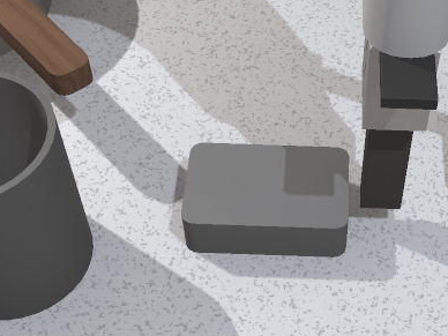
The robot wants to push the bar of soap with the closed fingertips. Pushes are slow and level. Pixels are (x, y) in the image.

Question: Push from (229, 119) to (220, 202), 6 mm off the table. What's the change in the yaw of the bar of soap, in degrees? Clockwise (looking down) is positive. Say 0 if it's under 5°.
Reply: -27

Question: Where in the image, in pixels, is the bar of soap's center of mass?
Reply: (267, 199)

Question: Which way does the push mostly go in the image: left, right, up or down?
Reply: down
